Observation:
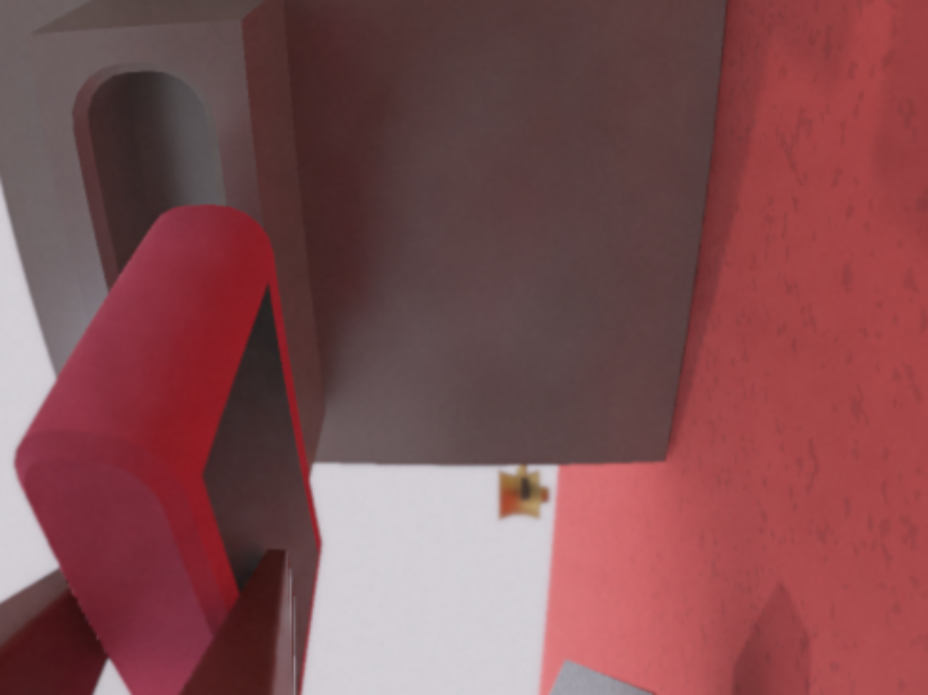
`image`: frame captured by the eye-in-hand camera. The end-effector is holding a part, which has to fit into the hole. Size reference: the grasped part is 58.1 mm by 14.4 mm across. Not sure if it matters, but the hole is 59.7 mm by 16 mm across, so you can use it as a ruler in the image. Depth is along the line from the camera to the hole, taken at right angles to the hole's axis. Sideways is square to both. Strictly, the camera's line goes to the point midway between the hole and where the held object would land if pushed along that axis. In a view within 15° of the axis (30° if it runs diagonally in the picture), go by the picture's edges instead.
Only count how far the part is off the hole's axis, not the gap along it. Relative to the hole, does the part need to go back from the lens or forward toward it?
Forward toward the lens, 3.7 mm.
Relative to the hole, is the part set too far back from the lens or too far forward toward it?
Too far back from the lens, 3.7 mm.
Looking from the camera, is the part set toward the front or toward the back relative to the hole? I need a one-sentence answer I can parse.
It is set toward the back.
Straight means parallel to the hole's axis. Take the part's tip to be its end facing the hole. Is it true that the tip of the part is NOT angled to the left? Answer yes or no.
no
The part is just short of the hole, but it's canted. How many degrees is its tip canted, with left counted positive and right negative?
+2°
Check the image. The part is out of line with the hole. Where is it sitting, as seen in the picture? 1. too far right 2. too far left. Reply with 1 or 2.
1
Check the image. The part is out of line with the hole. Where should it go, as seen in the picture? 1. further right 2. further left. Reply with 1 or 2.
2
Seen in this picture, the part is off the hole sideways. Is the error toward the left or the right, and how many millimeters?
Toward the right, 14.5 mm
